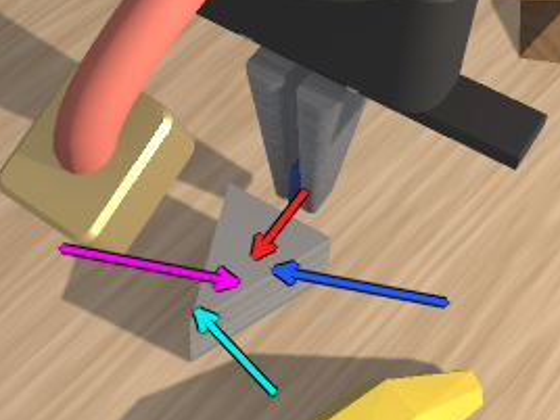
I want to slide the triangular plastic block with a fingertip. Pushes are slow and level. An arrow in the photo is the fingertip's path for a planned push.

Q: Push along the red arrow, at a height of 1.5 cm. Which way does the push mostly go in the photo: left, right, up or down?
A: down

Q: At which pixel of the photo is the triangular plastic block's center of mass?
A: (249, 267)

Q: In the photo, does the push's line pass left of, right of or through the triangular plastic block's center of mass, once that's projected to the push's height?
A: Through it

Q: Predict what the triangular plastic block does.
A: It slides along with almost no turn.
